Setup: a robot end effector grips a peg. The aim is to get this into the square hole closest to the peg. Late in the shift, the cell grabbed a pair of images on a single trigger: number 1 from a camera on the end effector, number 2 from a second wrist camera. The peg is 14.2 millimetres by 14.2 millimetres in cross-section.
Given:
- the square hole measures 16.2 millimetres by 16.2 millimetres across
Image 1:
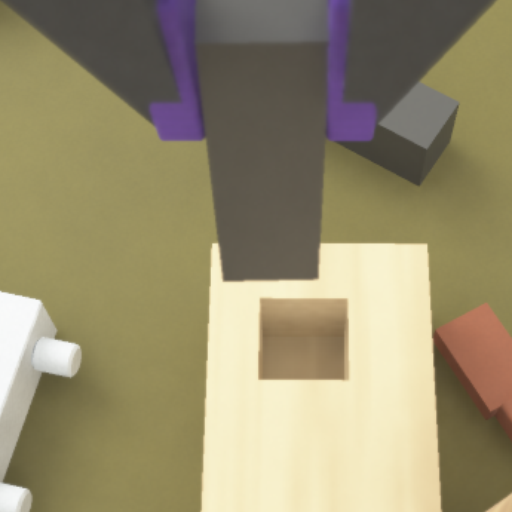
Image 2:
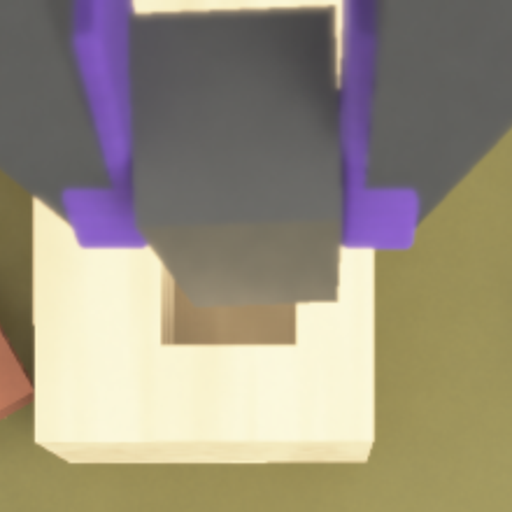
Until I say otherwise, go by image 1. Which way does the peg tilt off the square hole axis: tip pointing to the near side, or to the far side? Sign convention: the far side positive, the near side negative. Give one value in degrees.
-5
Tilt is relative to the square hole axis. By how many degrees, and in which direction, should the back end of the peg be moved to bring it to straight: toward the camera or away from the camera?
5°, toward the camera
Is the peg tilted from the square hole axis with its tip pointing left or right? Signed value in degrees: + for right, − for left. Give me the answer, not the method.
-1
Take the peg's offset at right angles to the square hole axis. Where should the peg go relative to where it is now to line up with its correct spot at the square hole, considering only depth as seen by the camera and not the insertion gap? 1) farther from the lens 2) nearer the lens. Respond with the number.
2
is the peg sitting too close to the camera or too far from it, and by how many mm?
too far from the camera, 2.3 mm
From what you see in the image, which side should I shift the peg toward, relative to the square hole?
The right
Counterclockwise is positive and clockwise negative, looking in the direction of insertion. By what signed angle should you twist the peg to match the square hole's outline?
-2°
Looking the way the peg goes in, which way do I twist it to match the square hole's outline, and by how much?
Clockwise, 2°
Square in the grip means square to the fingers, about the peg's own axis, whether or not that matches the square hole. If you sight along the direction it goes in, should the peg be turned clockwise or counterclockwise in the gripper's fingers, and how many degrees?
Clockwise, 2 degrees
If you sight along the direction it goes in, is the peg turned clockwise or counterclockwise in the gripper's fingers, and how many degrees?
Counterclockwise, 2 degrees
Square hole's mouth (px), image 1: (303, 338)
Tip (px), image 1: (269, 240)
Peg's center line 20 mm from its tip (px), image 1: (267, 155)
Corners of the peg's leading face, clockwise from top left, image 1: (222, 203), (315, 201), (318, 280), (222, 282)
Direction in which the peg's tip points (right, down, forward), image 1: [-0.01, 0.44, 0.90]
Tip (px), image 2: (264, 231)
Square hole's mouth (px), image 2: (228, 277)
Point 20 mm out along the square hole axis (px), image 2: (217, 236)
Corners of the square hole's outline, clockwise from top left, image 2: (160, 209), (296, 209), (296, 345), (160, 346)
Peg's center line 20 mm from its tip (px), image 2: (254, 192)
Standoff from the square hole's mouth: 31.1 mm
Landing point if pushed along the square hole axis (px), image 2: (272, 296)
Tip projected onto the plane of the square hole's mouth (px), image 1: (274, 327)
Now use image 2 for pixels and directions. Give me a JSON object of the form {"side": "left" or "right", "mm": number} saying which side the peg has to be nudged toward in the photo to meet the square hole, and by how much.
{"side": "left", "mm": 5.2}
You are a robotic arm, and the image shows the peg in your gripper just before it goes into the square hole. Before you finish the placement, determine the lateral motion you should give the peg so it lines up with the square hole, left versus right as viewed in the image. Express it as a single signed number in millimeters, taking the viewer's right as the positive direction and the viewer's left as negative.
-5.2 mm
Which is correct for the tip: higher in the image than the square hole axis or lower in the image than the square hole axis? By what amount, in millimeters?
2.2 mm lower
